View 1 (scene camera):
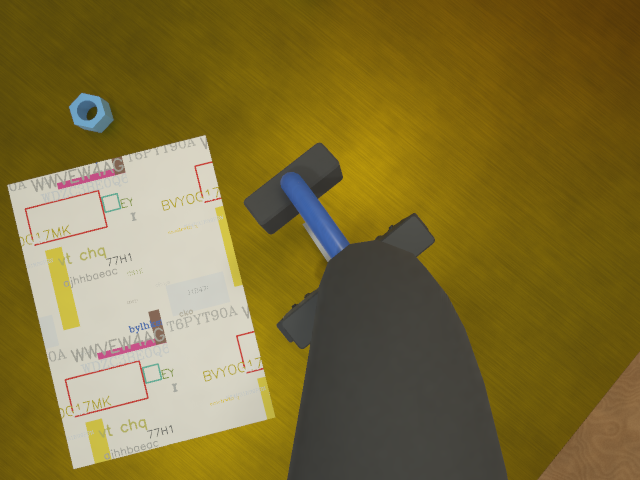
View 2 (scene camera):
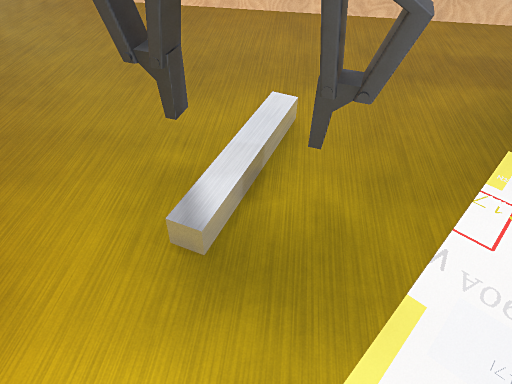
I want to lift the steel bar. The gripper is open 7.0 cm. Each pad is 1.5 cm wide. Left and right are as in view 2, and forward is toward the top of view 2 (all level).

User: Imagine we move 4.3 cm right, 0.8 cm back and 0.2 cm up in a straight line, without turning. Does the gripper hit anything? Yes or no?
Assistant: No
